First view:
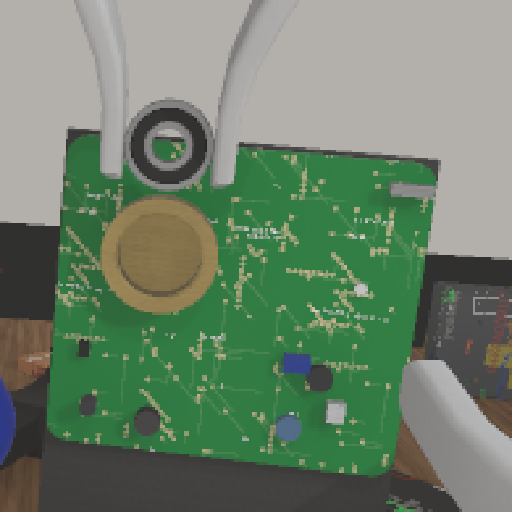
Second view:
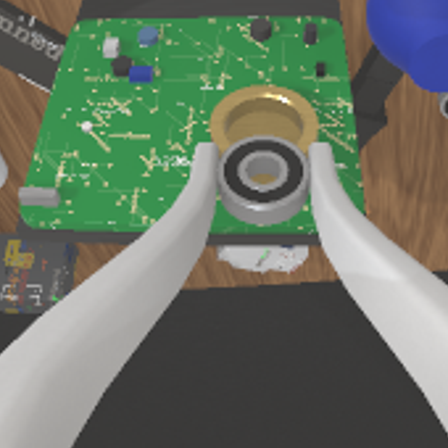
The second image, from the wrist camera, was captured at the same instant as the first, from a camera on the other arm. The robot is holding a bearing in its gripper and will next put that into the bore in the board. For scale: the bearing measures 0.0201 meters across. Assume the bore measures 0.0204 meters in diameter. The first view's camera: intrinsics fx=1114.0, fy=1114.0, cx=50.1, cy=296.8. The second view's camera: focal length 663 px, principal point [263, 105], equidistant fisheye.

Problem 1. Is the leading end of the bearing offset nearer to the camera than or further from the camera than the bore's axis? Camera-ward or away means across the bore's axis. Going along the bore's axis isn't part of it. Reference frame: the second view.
Nearer

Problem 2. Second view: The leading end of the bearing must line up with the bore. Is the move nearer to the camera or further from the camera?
Further

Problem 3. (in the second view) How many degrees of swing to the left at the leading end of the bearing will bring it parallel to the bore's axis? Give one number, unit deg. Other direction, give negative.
0

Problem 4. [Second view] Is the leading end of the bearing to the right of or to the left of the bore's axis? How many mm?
Left, 0.1 mm
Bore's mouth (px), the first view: [159, 256]
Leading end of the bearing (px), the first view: [169, 143]
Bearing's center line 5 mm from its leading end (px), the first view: [168, 145]
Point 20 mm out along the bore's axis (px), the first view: [155, 273]
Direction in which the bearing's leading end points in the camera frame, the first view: [0.14, -0.22, 0.97]
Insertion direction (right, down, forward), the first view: [0.14, -0.22, 0.97]
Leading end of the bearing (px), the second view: [263, 187]
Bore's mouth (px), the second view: [263, 123]
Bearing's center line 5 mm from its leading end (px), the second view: [263, 173]
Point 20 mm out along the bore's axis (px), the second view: [264, 68]
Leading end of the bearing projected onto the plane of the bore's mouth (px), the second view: [263, 214]
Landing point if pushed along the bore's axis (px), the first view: [171, 139]

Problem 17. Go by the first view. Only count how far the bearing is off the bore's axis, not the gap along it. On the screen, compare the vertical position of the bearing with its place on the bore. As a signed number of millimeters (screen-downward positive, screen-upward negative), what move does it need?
+28.4 mm

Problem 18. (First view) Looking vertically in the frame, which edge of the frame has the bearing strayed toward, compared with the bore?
The top edge
